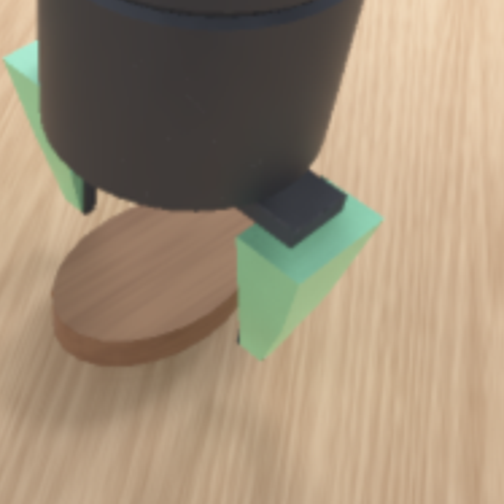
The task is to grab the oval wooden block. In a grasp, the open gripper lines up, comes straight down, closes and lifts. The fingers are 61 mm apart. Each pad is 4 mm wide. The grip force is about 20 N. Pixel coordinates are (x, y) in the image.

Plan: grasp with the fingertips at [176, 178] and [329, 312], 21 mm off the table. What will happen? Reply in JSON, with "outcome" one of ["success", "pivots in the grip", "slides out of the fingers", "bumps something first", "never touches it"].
{"outcome": "never touches it"}
